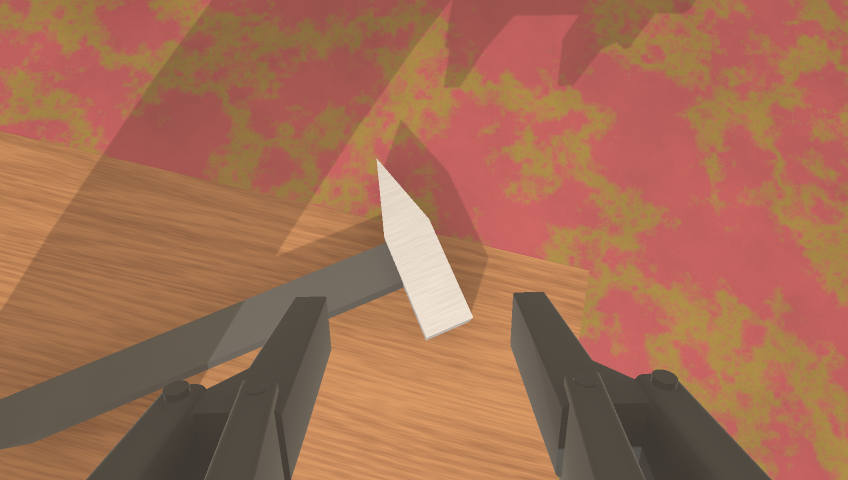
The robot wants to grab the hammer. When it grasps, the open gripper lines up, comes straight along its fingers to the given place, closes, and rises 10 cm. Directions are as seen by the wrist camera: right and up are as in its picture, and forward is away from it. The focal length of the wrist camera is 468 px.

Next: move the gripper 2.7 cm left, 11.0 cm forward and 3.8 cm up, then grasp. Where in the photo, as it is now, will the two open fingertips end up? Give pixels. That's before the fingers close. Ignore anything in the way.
[320, 212] and [420, 210]

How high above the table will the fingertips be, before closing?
0.9 cm

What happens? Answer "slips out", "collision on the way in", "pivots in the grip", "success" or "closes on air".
collision on the way in
